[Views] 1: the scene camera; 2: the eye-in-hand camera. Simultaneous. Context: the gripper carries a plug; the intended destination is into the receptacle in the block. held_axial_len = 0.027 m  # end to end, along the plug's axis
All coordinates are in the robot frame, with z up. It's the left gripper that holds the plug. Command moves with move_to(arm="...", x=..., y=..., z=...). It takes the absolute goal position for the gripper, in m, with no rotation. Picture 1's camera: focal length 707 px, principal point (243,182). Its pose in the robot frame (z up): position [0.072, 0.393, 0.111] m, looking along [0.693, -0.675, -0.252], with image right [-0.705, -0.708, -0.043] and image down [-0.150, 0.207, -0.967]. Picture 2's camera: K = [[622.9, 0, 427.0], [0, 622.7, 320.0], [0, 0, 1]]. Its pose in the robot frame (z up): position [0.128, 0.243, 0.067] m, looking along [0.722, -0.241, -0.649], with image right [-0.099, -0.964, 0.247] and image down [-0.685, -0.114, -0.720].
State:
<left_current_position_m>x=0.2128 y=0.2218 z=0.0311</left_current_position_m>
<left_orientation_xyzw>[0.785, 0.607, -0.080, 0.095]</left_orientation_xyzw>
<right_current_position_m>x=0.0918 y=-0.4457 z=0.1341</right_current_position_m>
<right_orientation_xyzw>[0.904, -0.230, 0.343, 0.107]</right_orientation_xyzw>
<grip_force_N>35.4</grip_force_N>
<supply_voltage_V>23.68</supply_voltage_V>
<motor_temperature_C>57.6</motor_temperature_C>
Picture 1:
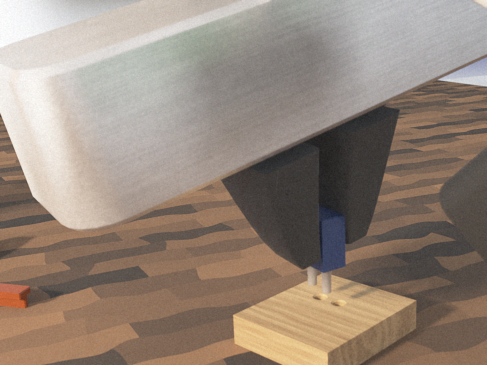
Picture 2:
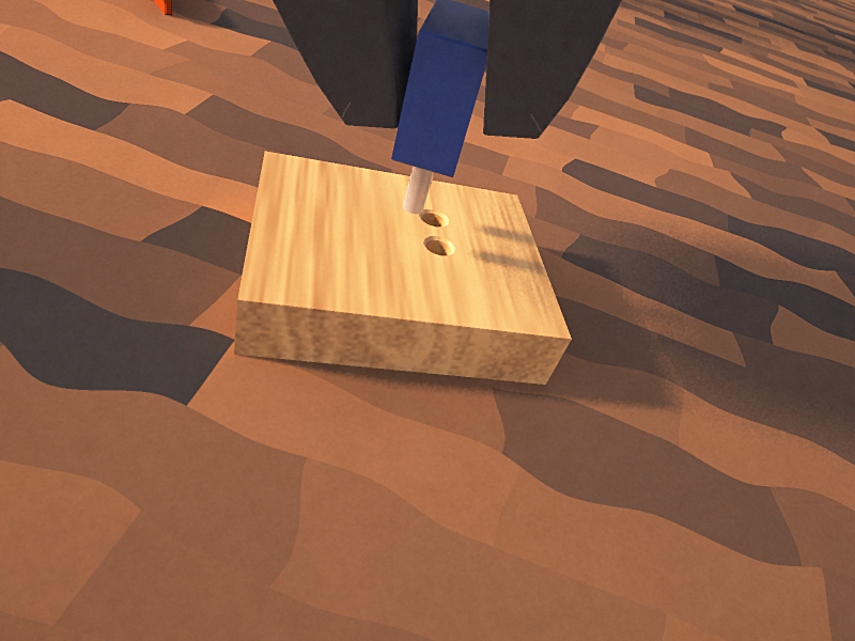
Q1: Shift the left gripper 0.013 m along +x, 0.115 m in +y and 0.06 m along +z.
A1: move_to(arm="left", x=0.2258, y=0.3368, z=0.0911)
